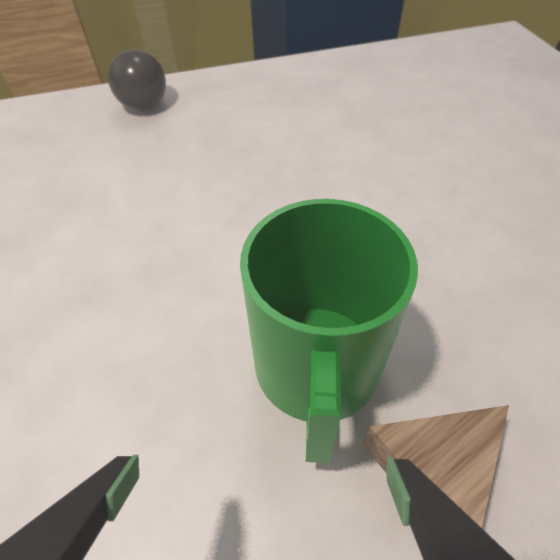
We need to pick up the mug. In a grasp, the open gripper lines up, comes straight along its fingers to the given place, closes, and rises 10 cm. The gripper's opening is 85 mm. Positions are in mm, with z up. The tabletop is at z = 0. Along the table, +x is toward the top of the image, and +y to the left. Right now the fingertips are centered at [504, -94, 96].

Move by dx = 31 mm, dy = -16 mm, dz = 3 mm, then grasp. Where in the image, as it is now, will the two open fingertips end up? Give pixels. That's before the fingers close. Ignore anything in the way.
[194, 376] and [417, 378]

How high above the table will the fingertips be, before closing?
99 mm

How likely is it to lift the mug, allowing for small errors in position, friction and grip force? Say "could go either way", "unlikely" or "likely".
unlikely

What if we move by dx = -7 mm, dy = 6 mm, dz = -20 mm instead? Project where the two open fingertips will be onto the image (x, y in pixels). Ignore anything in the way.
[136, 499] and [364, 502]

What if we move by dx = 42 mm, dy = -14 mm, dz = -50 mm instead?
[211, 402] and [383, 403]

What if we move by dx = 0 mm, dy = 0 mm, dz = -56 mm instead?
[174, 498] and [364, 501]
